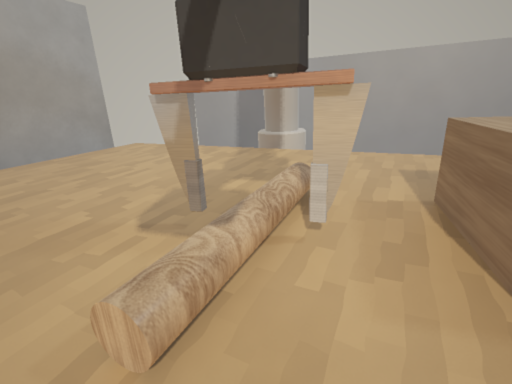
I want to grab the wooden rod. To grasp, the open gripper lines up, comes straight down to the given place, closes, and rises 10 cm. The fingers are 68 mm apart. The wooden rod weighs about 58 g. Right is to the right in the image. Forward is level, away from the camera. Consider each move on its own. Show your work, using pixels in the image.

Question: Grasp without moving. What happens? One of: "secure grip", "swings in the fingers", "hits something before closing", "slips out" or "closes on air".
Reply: Open fingertips: (204, 210) and (309, 219)
Their height above the table: 12 mm
Way in: clear.
The fingers overlap it by 14 mm from their tips.
Width at the pads: 25 mm
Once gripped, the pads press on it about 5° from head-on.
Weight: about 58 g
Center of mass: (253, 218), 7 mm horizontally from the middle of where it's gripped
The pads can hold that.
Answer: secure grip

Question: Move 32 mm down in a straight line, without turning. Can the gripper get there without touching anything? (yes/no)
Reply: Path of the gripper's tip: (254, 214) to (256, 260)
Height above the table: 12 mm to -20 mm
After 13 mm, a finger hits the table at (324, 237).
Answer: no
